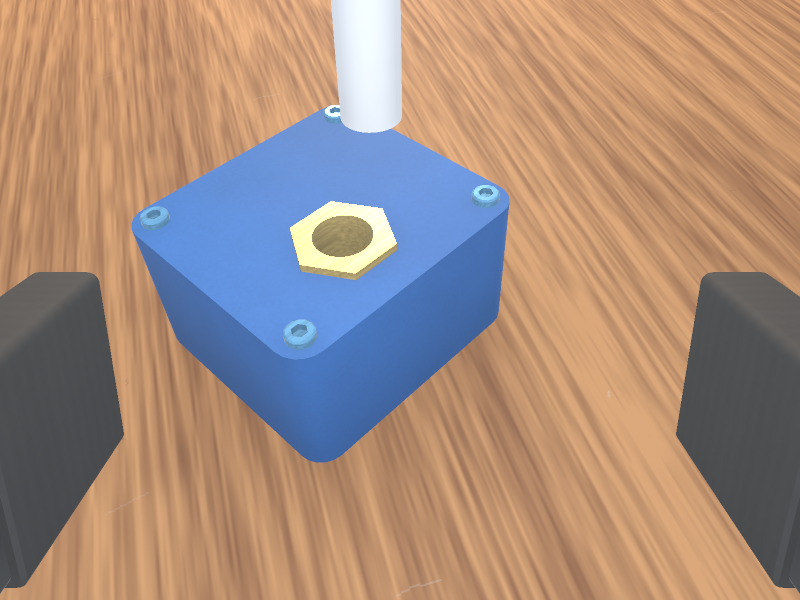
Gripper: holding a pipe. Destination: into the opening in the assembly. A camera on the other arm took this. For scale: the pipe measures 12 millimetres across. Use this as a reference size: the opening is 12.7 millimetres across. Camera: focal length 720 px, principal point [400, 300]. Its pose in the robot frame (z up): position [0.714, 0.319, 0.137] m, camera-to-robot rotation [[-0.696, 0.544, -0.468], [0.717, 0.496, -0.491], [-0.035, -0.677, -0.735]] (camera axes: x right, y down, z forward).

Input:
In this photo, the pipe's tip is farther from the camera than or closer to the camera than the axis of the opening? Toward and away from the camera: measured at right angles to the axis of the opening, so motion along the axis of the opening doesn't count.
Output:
Farther

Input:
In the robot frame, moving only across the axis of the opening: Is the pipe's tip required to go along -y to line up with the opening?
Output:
No

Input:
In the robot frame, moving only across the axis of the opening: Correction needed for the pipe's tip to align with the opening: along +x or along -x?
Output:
+x

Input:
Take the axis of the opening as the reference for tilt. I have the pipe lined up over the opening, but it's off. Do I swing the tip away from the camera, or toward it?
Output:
Away from the camera.

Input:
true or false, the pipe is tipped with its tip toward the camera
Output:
true

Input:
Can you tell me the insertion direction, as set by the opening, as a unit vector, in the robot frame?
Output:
[0.00, 0.00, -1.00]

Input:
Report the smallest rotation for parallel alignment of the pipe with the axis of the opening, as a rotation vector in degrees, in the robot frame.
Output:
[-1, 2, 0]

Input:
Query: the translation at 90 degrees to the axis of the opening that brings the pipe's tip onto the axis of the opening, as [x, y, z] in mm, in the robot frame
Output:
[13.3, 3.3, 0.0]

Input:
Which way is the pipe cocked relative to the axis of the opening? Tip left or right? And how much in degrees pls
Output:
1° left
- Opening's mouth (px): [342, 235]
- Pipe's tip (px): [371, 115]
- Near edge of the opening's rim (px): [344, 256]
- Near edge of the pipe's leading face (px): [373, 132]
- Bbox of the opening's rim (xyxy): [311, 215, 373, 256]
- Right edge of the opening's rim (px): [373, 232]
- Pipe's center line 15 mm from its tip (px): [367, 42]
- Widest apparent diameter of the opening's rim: 62 px
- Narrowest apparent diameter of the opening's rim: 41 px
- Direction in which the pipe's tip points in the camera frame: [0.01, 0.70, 0.71]
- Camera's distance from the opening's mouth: 14.9 cm
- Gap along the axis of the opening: 20.4 mm
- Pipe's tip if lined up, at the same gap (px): [332, 153]
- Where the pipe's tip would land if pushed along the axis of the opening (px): [377, 197]
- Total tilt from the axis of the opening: 2°
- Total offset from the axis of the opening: 13.7 mm
